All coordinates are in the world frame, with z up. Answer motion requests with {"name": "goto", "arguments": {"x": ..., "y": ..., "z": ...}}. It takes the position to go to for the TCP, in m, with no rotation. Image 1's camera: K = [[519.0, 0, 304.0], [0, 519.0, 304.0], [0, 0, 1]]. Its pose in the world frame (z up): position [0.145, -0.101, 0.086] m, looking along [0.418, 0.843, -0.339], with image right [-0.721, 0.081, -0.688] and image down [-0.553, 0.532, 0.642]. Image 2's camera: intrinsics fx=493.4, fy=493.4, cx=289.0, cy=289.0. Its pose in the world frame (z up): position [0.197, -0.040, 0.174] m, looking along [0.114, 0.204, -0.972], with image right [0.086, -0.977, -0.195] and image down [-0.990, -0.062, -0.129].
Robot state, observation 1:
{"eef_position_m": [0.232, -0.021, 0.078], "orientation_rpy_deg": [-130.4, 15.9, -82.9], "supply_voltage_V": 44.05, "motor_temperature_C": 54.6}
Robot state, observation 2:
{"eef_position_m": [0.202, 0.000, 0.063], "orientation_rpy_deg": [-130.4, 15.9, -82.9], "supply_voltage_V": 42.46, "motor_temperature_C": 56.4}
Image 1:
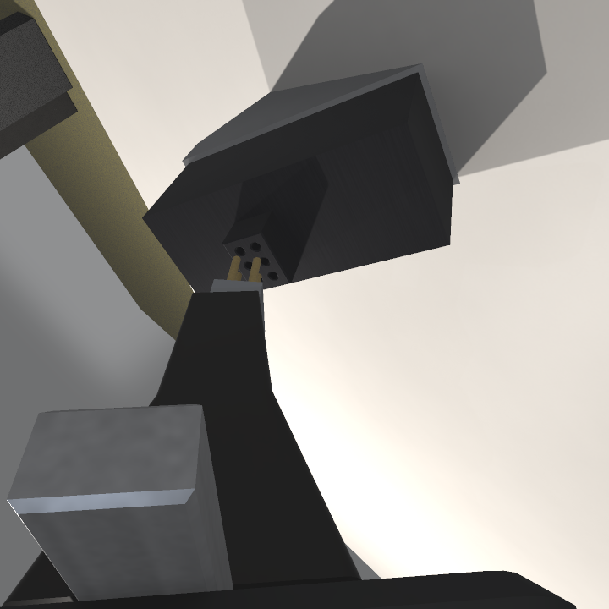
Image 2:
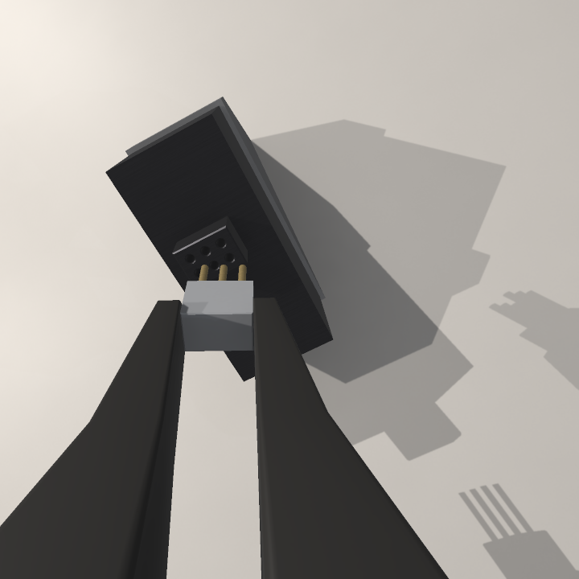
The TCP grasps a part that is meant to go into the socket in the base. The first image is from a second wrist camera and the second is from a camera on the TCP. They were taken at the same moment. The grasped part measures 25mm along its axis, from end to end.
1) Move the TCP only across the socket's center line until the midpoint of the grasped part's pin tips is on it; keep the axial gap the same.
{"name": "goto", "arguments": {"x": 0.203, "y": 0.004, "z": 0.065}}
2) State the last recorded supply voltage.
42.46 V
